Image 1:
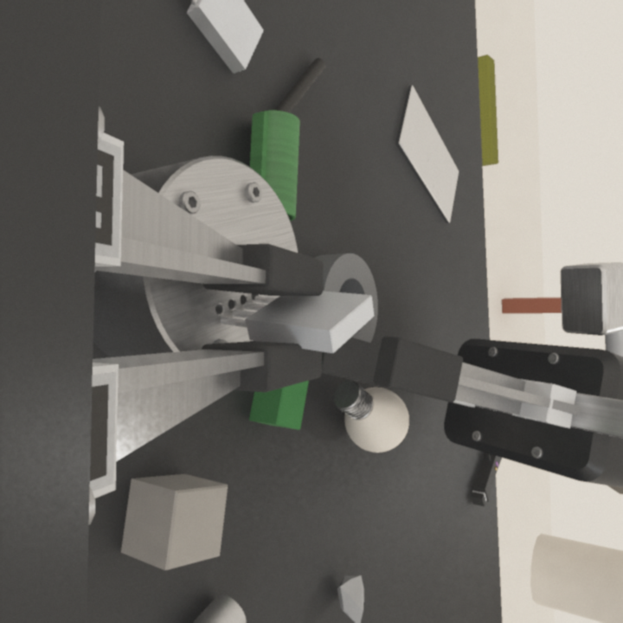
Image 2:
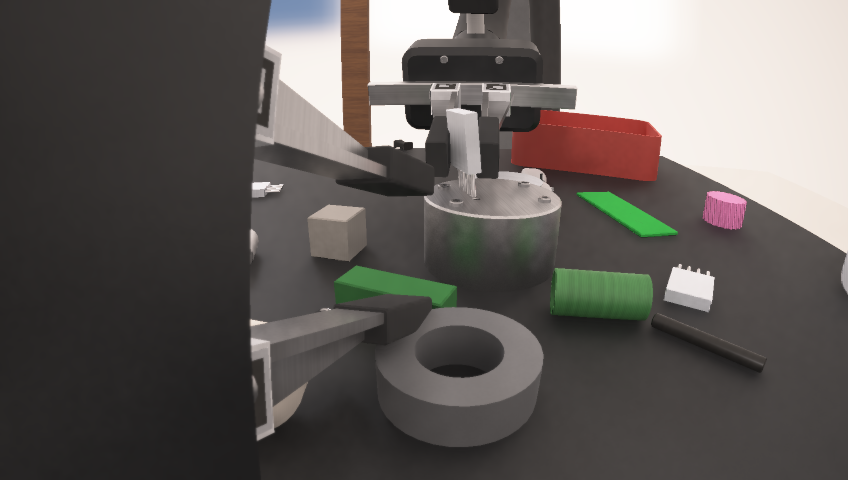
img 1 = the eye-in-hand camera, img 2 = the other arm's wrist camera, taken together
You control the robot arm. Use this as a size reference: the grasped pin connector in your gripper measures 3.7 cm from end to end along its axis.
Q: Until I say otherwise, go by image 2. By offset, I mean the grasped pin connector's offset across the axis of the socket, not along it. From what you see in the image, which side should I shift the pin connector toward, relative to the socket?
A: The right
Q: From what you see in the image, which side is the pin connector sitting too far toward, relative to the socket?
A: The left
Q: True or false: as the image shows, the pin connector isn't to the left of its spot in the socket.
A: False
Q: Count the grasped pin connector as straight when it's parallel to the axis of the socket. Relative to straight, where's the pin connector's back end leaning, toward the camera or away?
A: It's leaning toward the camera.
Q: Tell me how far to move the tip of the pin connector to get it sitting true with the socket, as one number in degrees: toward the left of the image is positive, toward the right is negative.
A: 6°
